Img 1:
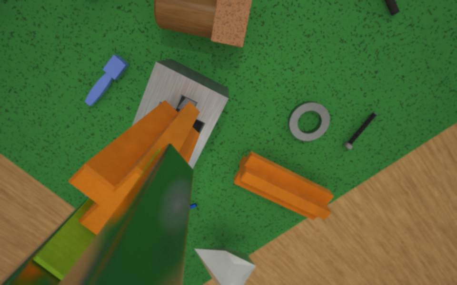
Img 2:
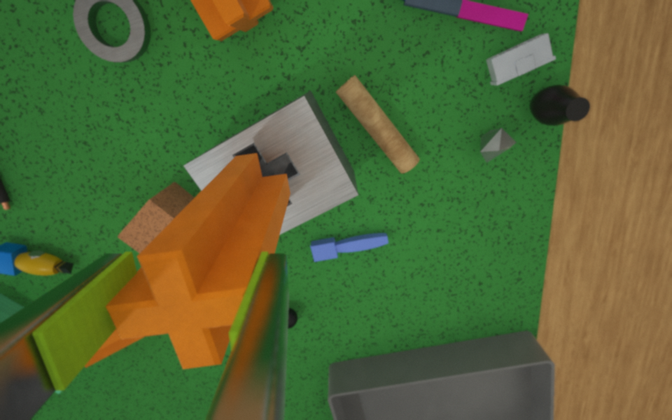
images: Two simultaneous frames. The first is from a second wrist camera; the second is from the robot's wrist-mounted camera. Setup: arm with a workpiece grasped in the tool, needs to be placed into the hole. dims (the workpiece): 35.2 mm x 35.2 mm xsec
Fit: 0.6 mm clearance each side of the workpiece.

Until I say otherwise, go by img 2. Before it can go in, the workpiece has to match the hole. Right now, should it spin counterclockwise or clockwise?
counterclockwise

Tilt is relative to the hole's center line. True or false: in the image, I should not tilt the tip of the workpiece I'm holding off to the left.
True

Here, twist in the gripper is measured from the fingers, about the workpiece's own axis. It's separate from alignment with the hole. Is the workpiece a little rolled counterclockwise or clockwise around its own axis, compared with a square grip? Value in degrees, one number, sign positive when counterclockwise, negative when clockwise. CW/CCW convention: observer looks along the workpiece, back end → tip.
8
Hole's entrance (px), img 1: (179, 119)
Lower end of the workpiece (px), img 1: (178, 121)
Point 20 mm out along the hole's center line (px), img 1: (174, 128)
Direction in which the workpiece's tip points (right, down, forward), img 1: [0.03, -0.39, 0.92]
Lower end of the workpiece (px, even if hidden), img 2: (254, 187)
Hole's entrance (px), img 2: (263, 180)
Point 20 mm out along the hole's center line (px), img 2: (255, 192)
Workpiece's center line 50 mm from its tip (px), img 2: (230, 230)
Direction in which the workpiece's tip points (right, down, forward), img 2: [-0.03, -0.38, 0.92]
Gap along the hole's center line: 11 mm
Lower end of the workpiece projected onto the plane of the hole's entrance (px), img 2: (259, 181)
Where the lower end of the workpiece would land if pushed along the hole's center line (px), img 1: (181, 117)

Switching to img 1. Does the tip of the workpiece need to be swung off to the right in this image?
No.

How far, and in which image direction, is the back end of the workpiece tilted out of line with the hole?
2° to the left
